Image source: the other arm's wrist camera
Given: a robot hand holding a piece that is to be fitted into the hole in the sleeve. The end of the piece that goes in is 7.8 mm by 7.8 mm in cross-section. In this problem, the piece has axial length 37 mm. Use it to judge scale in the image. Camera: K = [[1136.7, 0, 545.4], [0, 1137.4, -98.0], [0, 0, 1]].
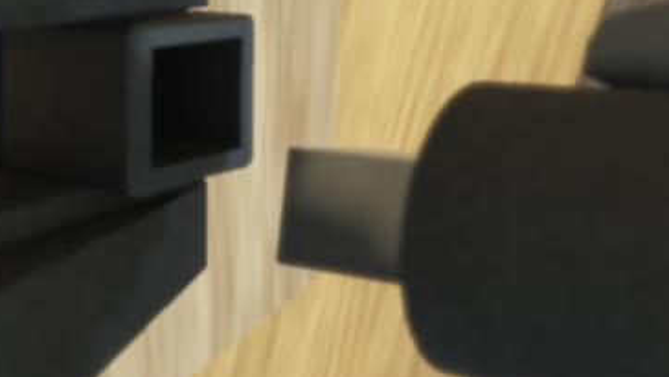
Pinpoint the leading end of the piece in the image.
(316, 202)
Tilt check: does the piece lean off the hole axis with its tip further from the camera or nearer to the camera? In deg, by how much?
2° nearer
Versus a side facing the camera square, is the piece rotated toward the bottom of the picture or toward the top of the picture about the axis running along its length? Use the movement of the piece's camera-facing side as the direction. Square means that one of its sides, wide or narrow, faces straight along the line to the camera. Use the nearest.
Down
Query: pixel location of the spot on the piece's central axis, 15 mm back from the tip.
(496, 227)
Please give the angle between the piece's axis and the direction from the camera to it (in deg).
51
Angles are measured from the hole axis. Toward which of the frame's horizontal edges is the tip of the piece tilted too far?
Toward the bottom edge
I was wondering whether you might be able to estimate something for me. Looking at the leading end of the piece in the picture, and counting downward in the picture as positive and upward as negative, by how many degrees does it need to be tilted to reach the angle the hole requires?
-2°
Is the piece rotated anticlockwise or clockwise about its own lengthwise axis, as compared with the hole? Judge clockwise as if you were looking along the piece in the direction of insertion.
Clockwise
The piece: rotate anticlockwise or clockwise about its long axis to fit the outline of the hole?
Anticlockwise
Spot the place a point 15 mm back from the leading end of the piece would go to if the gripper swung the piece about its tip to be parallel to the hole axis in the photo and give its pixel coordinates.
(491, 232)
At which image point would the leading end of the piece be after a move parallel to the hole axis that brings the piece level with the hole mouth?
(229, 186)
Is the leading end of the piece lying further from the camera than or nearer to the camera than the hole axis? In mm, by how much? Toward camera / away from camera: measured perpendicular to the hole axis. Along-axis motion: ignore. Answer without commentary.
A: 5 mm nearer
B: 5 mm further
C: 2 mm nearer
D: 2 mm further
B
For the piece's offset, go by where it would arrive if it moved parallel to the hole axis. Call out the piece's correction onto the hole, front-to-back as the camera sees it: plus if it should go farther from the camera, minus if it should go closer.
-5 mm
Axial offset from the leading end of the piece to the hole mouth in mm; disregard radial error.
9 mm
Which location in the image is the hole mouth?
(198, 100)
